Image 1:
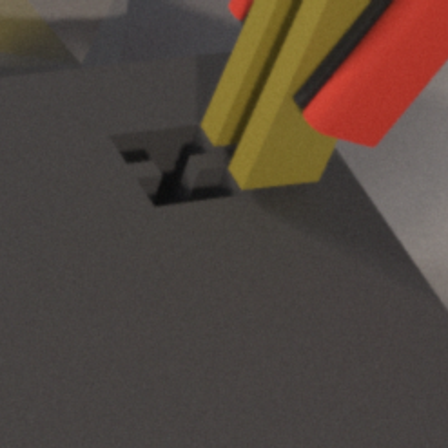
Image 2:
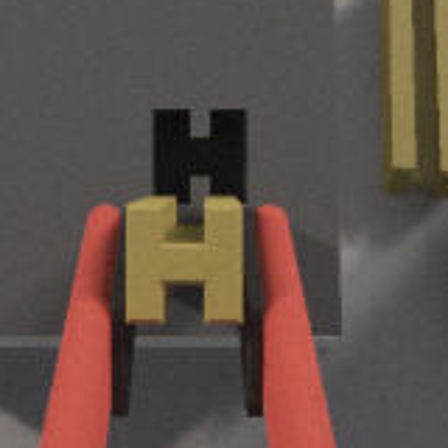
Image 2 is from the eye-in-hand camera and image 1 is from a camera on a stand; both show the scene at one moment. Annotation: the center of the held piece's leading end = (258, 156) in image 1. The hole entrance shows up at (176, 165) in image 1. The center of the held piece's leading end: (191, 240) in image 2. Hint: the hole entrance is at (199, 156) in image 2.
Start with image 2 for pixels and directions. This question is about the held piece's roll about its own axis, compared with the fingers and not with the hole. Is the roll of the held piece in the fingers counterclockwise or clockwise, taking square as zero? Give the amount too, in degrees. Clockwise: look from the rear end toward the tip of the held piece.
0°

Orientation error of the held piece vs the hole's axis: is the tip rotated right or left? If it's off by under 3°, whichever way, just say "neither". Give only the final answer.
neither

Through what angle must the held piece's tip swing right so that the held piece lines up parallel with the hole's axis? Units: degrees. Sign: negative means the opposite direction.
-1

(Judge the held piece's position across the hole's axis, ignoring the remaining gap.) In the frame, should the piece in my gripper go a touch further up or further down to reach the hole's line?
up

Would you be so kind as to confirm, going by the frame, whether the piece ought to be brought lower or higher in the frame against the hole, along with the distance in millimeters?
Higher, 12 mm

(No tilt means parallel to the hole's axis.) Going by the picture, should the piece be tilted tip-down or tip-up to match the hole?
tip-down
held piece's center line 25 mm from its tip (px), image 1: (320, 18)
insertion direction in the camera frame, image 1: [-0.33, 0.65, 0.68]
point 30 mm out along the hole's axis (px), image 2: (202, 145)
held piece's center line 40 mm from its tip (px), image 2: (184, 260)
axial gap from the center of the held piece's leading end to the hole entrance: 1 mm
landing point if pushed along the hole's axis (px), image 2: (191, 240)
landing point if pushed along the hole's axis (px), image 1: (256, 161)
